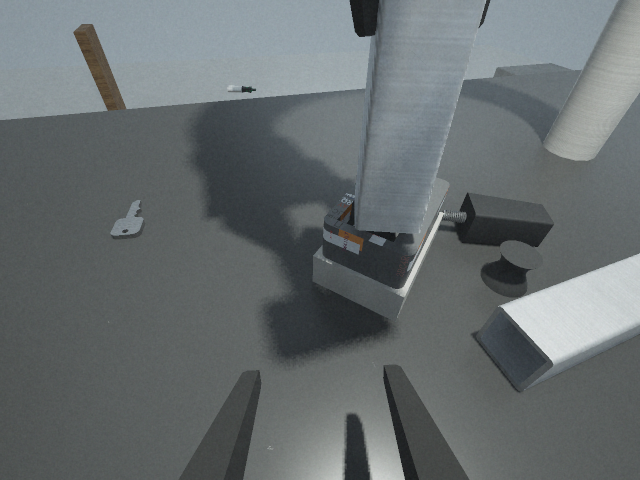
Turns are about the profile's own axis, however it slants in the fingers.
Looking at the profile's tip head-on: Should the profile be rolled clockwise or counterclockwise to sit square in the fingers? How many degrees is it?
24° clockwise
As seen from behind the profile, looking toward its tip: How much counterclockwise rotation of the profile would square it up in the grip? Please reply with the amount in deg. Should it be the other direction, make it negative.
24
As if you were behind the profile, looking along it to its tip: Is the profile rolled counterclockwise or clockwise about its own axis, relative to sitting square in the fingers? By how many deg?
24° clockwise
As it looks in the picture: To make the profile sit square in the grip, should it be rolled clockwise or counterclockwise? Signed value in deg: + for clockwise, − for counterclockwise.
-24
